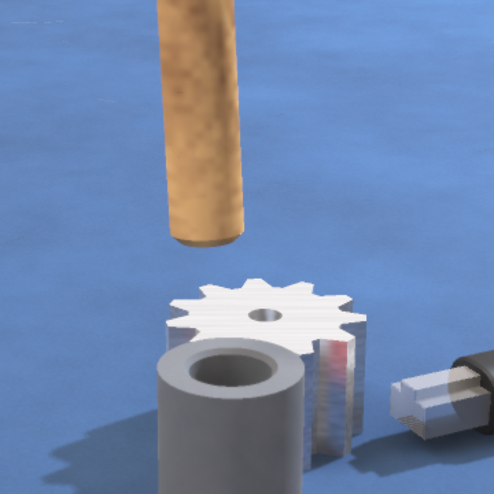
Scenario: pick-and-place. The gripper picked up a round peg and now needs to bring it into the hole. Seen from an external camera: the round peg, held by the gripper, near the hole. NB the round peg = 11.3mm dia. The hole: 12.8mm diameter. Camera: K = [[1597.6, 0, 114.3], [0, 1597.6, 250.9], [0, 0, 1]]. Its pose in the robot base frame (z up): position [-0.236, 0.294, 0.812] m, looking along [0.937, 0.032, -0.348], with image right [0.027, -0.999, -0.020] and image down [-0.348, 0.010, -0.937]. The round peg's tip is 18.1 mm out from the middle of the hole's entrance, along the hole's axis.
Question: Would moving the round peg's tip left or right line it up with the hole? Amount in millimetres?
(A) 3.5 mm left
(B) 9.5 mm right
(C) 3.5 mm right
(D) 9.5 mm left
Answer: C
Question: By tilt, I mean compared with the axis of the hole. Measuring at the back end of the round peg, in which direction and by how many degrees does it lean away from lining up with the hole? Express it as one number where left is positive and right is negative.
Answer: +3°
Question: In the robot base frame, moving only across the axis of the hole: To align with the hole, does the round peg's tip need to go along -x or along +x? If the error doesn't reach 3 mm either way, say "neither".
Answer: -x
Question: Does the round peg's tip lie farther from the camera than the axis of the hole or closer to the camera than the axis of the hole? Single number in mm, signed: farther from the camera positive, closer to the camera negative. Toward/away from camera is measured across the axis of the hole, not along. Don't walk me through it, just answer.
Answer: 6.4
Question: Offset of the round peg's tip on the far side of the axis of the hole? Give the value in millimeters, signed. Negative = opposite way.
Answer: 6.4
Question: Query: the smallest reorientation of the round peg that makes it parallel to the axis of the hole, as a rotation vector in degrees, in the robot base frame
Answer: [3, -6, 0]
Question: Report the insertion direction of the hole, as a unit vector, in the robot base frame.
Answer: [0.00, 0.00, -1.00]
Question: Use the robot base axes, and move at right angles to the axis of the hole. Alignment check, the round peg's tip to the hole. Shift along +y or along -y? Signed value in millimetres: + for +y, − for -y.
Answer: -3.3
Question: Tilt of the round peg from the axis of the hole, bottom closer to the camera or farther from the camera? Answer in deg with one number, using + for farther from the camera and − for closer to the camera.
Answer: -6
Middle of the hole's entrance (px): [230, 366]
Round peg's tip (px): [207, 240]
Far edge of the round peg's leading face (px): [207, 233]
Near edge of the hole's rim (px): [230, 384]
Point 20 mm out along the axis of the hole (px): [231, 243]
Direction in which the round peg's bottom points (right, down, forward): [0.06, 0.97, 0.25]
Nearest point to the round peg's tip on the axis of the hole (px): [231, 255]
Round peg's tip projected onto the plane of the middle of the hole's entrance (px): [207, 349]
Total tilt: 7°
